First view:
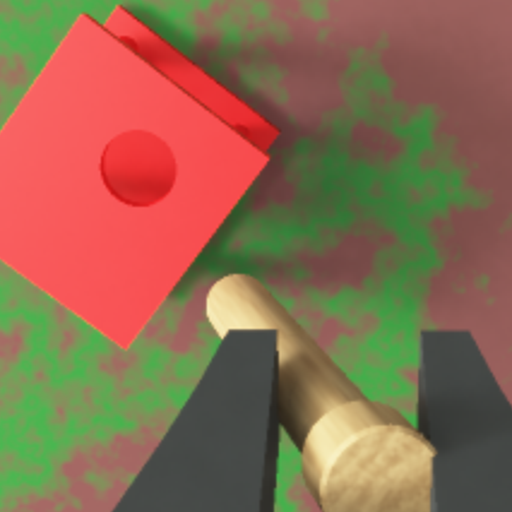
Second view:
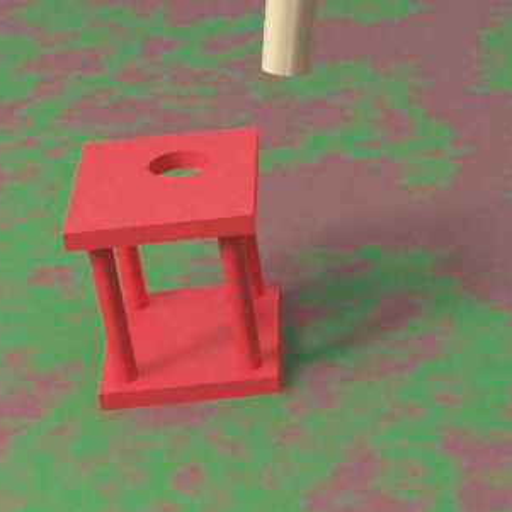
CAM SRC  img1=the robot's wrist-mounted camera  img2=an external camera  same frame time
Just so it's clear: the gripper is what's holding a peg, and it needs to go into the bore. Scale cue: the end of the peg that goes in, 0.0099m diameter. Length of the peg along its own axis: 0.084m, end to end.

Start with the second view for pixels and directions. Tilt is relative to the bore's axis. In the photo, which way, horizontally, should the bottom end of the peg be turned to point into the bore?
Right

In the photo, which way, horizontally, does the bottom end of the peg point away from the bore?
Left

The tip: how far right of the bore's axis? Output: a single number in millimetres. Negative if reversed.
24

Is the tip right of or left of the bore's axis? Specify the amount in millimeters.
Right, 24 mm

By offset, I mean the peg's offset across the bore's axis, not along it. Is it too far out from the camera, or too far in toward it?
Too far in toward the camera, 6 mm.

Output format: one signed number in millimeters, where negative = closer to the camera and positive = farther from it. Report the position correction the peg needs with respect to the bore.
6

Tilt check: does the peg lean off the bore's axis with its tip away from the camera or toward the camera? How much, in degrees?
Toward, 8°

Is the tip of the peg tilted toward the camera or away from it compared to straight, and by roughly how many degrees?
Toward the camera, 8°

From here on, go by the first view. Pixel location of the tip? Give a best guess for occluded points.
(238, 305)

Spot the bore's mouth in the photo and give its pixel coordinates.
(138, 168)

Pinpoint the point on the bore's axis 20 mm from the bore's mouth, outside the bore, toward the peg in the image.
(119, 187)

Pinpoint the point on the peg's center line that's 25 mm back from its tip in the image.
(269, 345)

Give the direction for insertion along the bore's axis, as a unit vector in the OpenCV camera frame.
[-0.01, -0.32, 0.95]

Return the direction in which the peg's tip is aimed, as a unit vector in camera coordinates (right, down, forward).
[-0.25, -0.31, 0.92]

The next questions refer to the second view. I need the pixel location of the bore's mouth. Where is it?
(178, 163)

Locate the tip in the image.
(287, 69)

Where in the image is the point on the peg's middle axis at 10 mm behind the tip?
(290, 18)

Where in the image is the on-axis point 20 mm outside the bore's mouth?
(162, 71)

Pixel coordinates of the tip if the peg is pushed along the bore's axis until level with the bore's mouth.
(298, 159)

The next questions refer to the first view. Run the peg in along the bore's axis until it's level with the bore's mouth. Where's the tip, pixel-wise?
(246, 279)

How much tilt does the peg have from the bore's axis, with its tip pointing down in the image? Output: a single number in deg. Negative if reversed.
0

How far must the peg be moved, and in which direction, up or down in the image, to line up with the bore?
18 mm up

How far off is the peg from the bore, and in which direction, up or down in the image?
18 mm down

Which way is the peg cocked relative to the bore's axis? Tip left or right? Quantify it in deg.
Left, 14°

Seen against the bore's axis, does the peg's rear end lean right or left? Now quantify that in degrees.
Right, 14°
